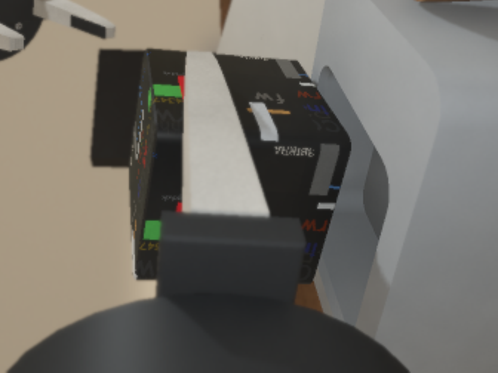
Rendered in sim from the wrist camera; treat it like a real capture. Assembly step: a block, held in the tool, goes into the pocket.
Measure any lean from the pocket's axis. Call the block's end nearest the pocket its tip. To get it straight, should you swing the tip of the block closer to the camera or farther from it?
closer
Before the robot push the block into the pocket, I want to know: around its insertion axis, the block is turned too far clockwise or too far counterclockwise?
Too far counterclockwise
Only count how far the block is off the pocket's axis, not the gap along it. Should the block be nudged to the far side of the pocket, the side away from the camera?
No
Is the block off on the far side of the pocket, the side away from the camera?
Yes
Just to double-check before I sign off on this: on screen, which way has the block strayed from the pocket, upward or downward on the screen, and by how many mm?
Upward, 8.5 mm
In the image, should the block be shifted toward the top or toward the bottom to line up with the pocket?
Toward the bottom
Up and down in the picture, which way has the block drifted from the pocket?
Up
